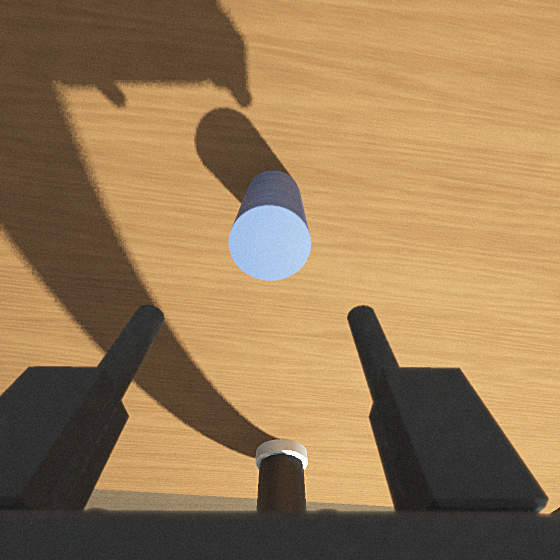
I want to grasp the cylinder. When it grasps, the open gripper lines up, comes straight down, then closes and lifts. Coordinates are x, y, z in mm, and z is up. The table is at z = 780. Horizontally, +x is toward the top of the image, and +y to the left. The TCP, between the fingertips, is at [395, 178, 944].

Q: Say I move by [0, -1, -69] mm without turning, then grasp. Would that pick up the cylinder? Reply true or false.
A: true

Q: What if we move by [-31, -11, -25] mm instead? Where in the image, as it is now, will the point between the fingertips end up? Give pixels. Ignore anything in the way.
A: [281, 328]

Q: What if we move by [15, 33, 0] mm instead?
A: [170, 283]

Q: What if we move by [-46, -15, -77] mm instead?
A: [287, 296]

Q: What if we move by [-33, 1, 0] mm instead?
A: [256, 367]
